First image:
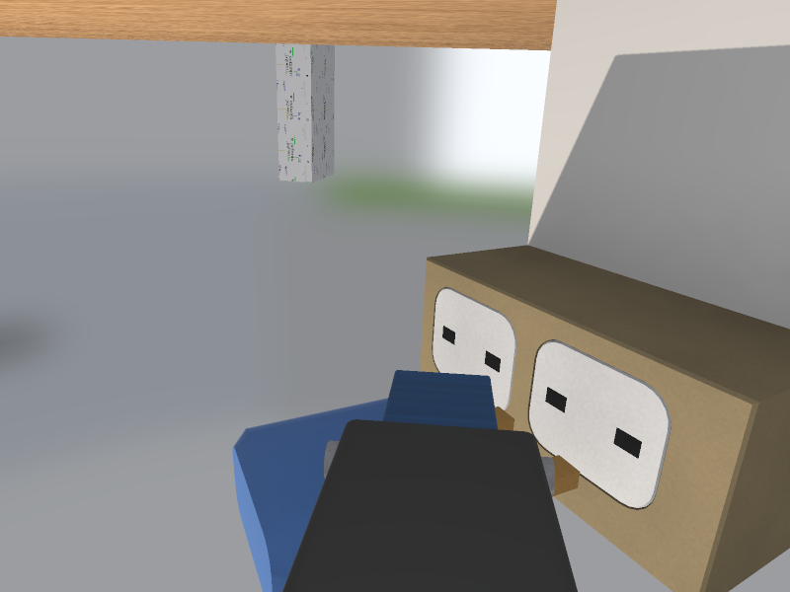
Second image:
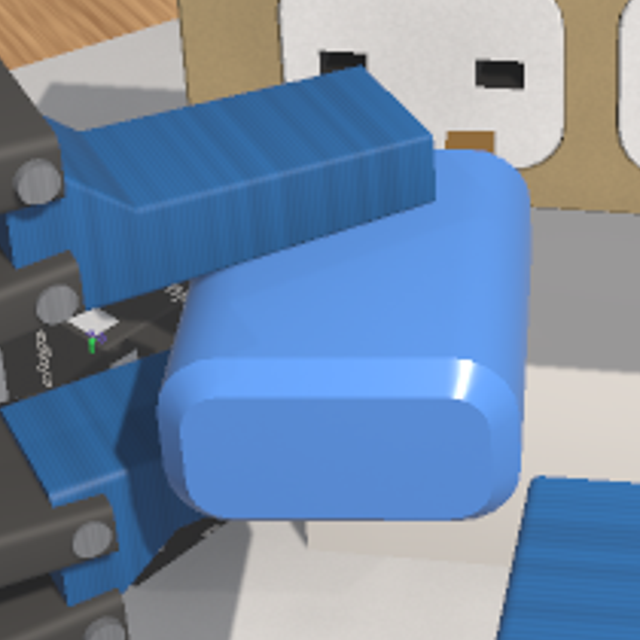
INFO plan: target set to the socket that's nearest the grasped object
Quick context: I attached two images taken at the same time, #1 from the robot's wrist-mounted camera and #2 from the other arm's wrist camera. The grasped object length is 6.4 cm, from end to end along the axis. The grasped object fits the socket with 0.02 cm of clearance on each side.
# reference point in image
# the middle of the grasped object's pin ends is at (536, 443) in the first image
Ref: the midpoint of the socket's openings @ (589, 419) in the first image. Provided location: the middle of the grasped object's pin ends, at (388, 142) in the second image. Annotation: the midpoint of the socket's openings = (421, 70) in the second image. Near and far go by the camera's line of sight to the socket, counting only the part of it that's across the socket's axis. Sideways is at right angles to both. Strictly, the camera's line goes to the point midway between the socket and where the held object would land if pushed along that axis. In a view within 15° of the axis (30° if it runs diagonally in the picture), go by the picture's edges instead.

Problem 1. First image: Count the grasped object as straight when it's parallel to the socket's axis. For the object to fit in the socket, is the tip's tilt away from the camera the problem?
No
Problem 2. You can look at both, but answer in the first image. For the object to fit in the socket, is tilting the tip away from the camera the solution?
Yes
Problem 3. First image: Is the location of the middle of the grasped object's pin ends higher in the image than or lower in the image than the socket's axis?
Lower
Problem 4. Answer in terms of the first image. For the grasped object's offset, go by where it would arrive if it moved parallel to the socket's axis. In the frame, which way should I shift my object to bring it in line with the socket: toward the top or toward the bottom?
top
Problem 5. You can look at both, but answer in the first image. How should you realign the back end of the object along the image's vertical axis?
Tilt it down
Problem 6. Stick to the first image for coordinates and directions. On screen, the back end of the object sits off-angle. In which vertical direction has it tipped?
Up
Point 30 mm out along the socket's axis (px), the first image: (495, 453)
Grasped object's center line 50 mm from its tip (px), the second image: (350, 377)
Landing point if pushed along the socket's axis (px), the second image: (412, 69)
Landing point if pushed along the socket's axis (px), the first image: (593, 422)
